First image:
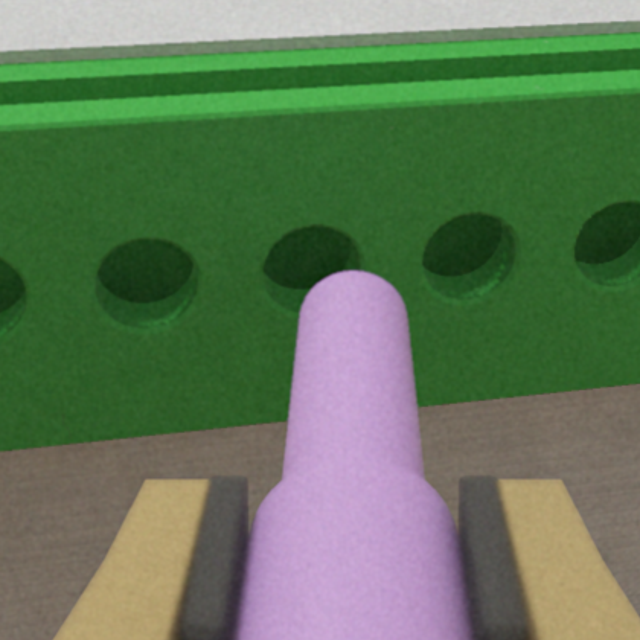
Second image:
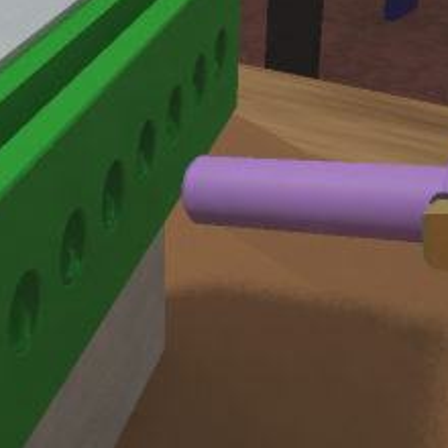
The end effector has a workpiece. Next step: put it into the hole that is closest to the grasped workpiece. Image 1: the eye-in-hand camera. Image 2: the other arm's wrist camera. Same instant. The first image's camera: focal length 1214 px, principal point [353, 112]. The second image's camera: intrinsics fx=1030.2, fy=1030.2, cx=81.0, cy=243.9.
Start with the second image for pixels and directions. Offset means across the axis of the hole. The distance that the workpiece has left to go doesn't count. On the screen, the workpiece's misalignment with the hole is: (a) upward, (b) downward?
(a) upward
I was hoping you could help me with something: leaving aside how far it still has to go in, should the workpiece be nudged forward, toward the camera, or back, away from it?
forward
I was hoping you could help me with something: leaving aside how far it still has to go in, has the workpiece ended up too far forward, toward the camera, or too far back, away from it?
back
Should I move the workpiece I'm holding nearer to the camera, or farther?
I should move it nearer.
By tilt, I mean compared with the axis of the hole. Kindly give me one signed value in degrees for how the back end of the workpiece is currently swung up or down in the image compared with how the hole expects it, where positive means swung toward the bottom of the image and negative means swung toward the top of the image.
-3°
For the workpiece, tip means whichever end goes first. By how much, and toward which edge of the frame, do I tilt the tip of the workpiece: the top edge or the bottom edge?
3° toward the top edge
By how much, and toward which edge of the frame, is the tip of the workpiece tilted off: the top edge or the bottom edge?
3° toward the bottom edge
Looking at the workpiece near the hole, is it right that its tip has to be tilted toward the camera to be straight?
Yes
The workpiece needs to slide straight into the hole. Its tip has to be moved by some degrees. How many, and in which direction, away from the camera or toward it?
14 degrees, toward the camera.
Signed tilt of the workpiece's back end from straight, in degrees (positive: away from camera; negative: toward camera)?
-14°
